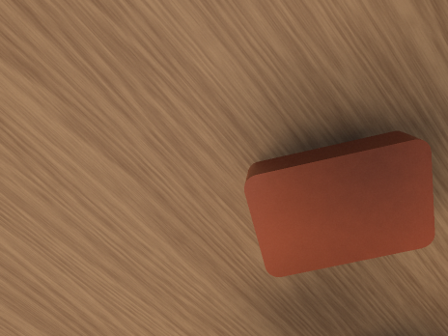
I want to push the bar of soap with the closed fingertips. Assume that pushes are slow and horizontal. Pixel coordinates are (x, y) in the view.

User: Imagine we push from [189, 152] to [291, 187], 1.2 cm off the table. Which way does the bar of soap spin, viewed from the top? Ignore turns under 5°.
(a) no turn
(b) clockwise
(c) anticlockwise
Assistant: a

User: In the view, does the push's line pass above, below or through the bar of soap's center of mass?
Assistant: Through it

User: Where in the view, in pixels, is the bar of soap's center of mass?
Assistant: [337, 204]

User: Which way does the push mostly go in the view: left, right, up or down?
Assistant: right
